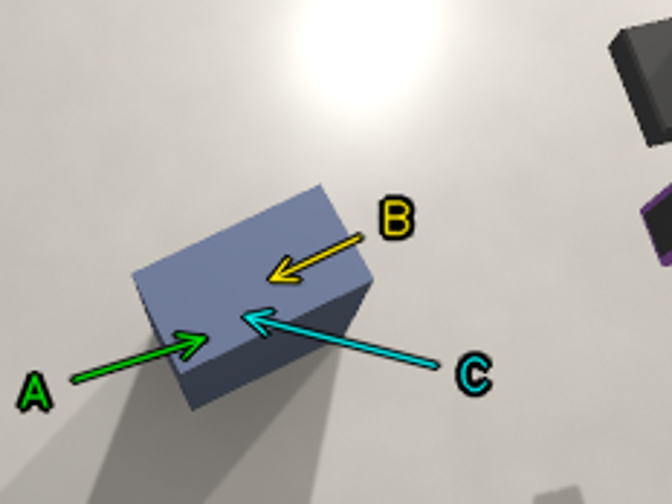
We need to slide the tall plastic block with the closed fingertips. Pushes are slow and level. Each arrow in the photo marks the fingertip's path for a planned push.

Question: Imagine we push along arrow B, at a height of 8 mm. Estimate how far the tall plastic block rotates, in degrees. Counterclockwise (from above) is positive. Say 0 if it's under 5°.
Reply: 9
